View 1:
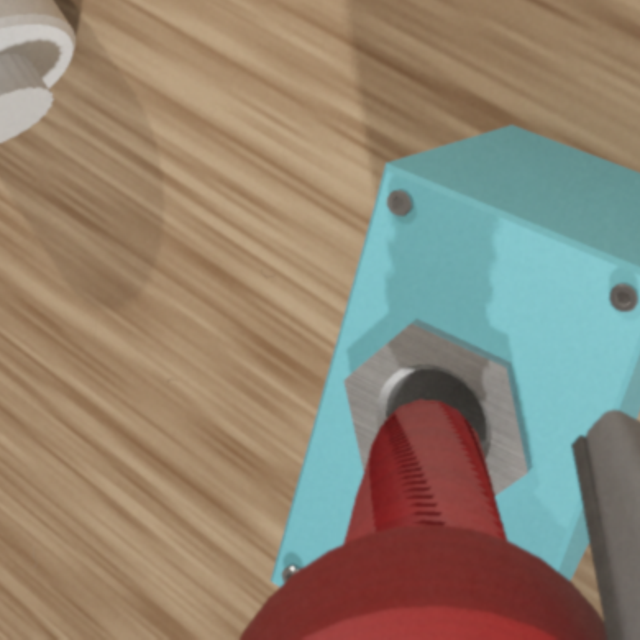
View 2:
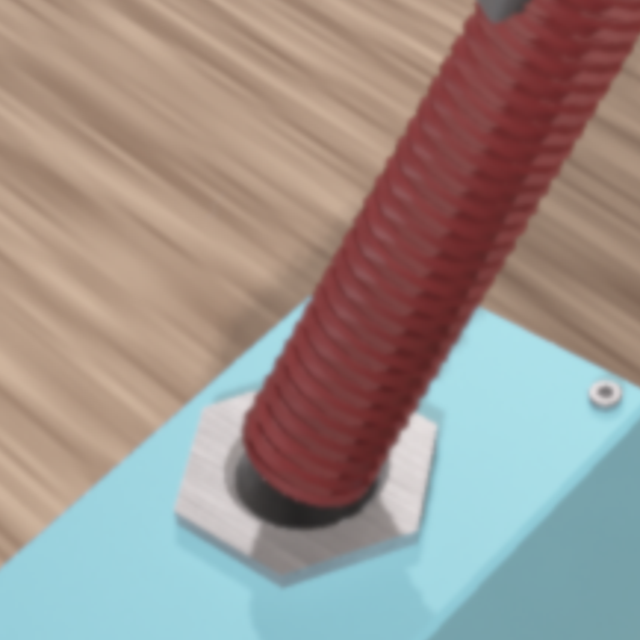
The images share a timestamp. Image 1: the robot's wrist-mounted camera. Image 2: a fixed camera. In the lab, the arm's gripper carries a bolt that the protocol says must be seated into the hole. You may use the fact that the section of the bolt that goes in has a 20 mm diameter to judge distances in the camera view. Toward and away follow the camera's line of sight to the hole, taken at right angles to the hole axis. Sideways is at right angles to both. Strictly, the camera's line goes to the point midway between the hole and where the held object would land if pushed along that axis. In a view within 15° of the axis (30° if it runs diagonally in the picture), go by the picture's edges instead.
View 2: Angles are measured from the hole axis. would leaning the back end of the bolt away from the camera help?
no
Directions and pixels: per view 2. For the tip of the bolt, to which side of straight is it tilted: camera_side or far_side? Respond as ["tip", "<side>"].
["tip", "camera_side"]
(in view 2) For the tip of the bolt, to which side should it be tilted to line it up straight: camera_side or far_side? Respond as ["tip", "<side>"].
["tip", "far_side"]
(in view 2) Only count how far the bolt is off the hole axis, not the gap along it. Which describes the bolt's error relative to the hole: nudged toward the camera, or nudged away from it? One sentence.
It's nudged toward the camera.
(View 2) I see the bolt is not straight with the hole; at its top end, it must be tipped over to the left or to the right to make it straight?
It must be tipped to the left.
